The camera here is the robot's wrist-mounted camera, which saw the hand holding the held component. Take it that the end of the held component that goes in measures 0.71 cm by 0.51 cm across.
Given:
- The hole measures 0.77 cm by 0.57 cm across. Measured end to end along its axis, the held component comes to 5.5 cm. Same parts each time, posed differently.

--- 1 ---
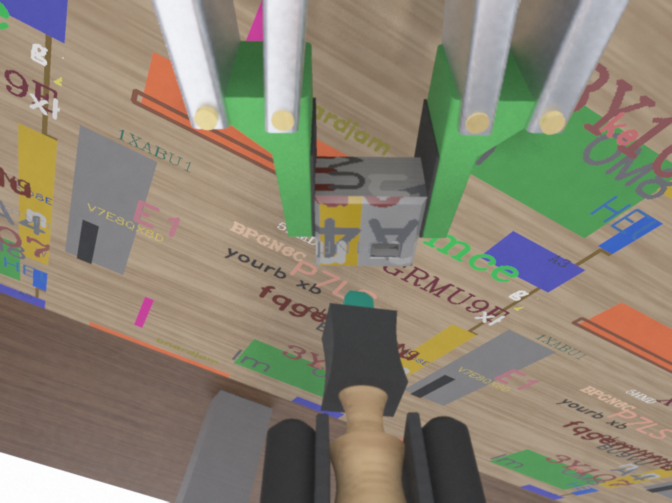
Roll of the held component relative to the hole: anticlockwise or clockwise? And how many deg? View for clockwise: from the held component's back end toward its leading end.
clockwise, 9°

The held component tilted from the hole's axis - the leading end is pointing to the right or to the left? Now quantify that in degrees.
left, 2°

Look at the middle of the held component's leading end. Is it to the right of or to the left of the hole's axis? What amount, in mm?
left, 8.3 mm

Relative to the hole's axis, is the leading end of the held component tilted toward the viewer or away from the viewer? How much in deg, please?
away, 11°

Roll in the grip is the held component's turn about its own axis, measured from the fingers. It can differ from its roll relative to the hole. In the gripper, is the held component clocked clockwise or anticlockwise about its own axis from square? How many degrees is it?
clockwise, 10°
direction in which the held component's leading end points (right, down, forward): [-0.01, -0.62, 0.78]

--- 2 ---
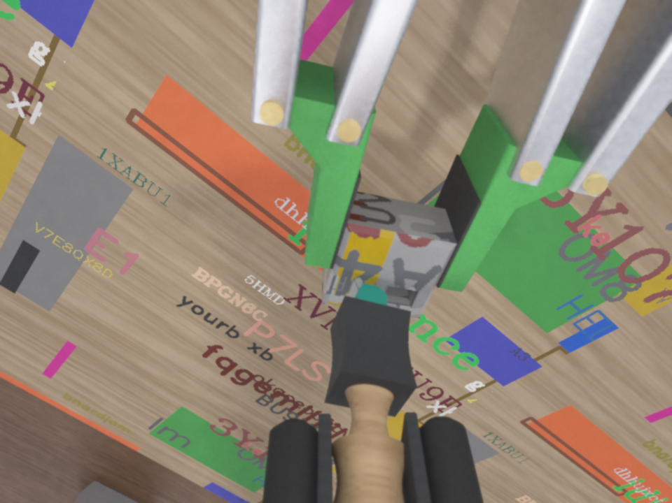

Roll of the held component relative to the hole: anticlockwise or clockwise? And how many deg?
clockwise, 2°

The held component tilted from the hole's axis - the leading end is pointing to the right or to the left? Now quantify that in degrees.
right, 4°

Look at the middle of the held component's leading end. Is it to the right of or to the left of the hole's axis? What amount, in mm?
left, 7.2 mm

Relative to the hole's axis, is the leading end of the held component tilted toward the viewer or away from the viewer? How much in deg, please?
toward, 3°

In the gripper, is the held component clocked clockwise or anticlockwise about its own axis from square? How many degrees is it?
clockwise, 17°
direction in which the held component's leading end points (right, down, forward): [0.05, -0.67, 0.74]

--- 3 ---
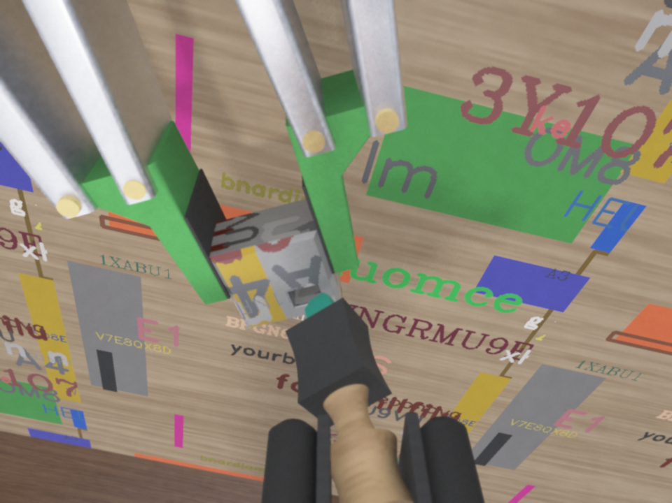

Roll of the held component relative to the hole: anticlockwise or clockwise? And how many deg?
anticlockwise, 16°

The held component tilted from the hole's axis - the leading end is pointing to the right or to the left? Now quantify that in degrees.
left, 8°

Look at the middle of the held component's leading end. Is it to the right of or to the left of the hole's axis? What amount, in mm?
right, 3.4 mm

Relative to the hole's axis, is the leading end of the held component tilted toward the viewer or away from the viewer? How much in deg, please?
away, 1°

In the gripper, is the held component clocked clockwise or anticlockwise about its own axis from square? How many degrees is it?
anticlockwise, 30°
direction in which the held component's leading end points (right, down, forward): [-0.21, -0.60, 0.77]

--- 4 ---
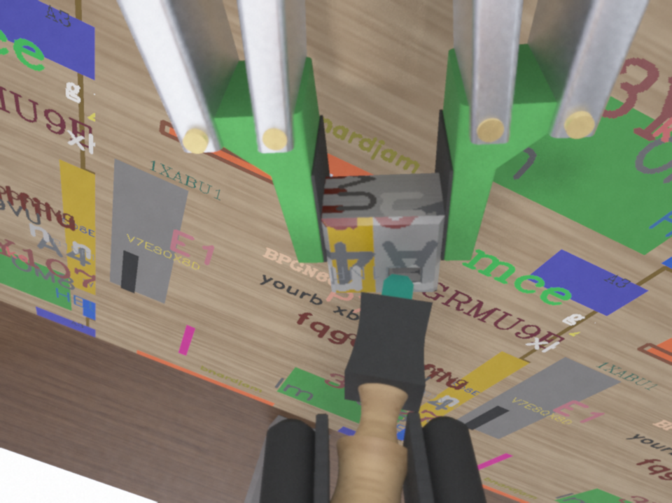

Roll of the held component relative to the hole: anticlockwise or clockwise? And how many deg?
clockwise, 4°

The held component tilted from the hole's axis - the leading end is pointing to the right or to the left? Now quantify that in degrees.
right, 8°

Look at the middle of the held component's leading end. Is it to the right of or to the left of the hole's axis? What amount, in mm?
left, 1.4 mm

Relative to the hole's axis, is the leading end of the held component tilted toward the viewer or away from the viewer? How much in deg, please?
0°

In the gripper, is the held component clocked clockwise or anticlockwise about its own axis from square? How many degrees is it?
anticlockwise, 1°
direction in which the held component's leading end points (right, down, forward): [0.20, -0.73, 0.65]

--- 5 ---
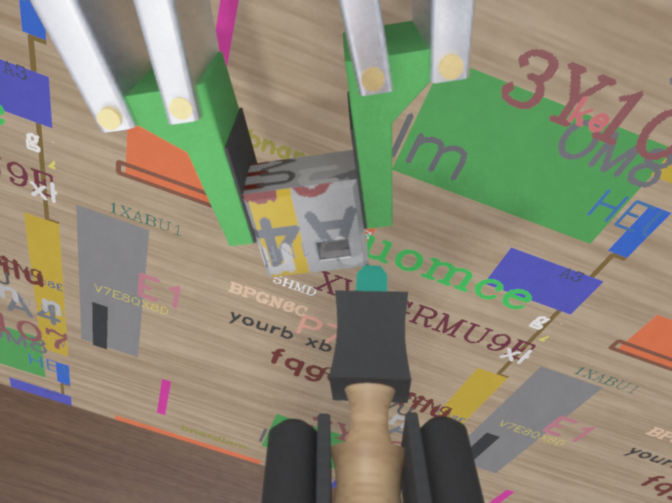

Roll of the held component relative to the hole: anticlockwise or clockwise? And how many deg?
clockwise, 5°

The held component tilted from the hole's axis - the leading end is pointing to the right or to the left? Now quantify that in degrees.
right, 5°

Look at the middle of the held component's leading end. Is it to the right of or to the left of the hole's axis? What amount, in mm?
right, 9.1 mm

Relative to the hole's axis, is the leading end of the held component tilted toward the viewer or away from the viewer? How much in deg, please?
toward, 14°

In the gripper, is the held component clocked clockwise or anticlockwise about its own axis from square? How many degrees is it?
anticlockwise, 3°
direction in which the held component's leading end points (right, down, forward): [0.06, -0.80, 0.60]

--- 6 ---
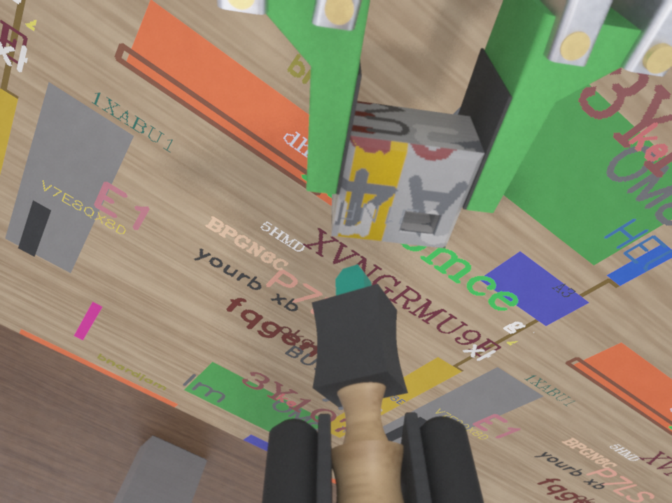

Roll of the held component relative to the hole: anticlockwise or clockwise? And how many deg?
anticlockwise, 34°

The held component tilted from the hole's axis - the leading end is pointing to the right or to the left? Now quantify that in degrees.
left, 1°

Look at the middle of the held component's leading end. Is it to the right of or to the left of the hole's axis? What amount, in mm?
left, 16.4 mm

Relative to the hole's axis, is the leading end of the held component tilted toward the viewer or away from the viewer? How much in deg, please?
toward, 9°

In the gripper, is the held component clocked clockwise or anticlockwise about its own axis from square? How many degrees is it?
anticlockwise, 25°
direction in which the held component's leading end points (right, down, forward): [-0.04, -0.79, 0.61]
